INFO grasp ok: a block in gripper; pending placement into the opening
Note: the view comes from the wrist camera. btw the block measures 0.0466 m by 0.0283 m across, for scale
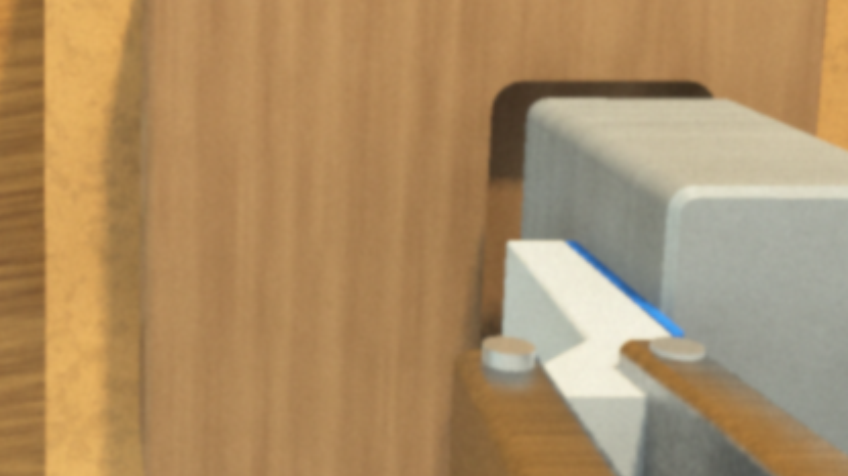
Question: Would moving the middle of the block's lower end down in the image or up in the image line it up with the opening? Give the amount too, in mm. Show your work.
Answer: Leading end at [621, 266], opening at [595, 253]
Gap along the axis ≈ 9.8 mm
Pushed straight in, it lands at [595, 244]
Its miss has a component of 8.8 px up in the image
Scale that way ≈ 6.79 px/mm
Offset = 8.8 / 6.79 = 1.3 mm
Final answer: 1.3 mm down

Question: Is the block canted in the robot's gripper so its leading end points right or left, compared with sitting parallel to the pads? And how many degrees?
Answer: 0°

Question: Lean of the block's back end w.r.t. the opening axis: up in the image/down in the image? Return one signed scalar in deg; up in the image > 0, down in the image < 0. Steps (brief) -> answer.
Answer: Leading end at [621, 266]
30 mm back along its center line: [720, 347]
If it were straight, that would be at [722, 348]
The difference has a component of 0.5 px up in the image
At about 8.34 px/mm, that's 0.5 / 8.34 = 0.1 mm
Its back end leans asin(0.1 / 30) = 0° that way
Final answer: 0

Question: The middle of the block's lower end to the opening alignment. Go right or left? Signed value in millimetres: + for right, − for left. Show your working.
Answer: Leading end at [621, 266], opening at [595, 253]
Gap along the axis ≈ 9.8 mm
Pushed straight in, it lands at [595, 244]
Its miss has a component of 0.7 px left
Scale that way ≈ 7.02 px/mm
Offset = 0.7 / 7.02 = 0.1 mm
Final answer: 0.1

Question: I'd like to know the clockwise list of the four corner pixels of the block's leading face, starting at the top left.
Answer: [532, 104], [730, 104], [707, 422], [515, 422]

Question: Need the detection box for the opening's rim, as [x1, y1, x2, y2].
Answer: [476, 80, 718, 419]

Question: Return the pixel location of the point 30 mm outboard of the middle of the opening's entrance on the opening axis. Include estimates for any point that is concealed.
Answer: [685, 328]

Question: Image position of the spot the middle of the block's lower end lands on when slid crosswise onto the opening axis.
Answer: [621, 275]
